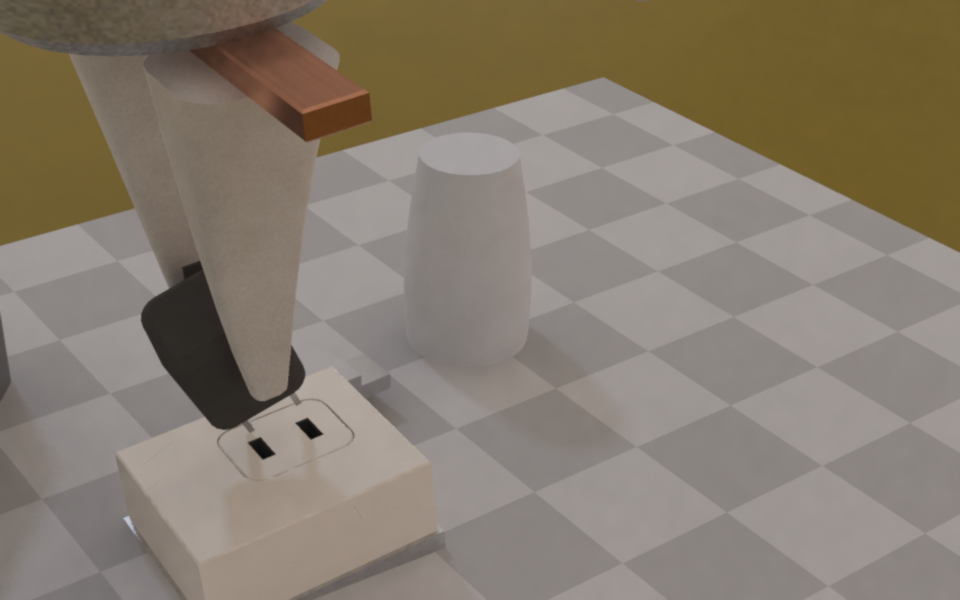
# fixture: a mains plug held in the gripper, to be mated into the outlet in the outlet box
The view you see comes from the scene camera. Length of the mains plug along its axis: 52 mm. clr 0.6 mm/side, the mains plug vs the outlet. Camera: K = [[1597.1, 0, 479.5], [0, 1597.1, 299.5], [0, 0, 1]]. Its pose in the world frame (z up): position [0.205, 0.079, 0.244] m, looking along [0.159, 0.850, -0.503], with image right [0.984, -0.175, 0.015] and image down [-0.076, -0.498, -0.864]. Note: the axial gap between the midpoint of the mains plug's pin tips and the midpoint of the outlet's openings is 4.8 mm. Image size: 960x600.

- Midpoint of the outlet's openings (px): (285,438)
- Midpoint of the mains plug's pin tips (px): (270,408)
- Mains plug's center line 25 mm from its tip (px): (238,364)
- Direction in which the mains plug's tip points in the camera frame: [0.18, 0.46, 0.87]
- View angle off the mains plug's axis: 29.8°
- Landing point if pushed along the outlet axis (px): (273,424)
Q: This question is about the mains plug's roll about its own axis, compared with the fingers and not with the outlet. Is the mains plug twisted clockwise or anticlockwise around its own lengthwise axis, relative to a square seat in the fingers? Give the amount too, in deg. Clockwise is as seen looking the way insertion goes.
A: 11.1° clockwise
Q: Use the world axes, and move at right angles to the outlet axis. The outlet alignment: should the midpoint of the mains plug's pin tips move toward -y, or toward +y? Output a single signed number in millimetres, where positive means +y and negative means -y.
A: -6.1
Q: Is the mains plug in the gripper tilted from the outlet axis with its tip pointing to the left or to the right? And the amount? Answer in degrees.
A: 12.8° right
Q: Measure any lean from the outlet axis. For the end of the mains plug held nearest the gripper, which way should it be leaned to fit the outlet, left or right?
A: right
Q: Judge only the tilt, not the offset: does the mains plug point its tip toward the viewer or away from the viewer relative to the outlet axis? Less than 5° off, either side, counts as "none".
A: Away
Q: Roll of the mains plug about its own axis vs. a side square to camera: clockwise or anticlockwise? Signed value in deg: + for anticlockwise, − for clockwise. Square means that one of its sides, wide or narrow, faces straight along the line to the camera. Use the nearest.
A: -6.6
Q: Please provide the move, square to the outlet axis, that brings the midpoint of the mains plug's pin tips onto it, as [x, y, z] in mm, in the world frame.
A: [2.5, -6.1, 0.0]
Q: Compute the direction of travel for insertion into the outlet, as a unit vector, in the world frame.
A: [0.08, 0.03, -1.00]
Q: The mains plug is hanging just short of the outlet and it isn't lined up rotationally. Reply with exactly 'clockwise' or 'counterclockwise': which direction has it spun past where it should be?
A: clockwise
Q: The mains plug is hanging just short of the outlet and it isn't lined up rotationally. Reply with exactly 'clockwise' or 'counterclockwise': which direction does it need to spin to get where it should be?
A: counterclockwise
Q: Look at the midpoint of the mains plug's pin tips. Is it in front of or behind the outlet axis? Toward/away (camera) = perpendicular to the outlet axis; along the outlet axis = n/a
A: Behind
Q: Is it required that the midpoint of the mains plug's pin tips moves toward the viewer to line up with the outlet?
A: Yes
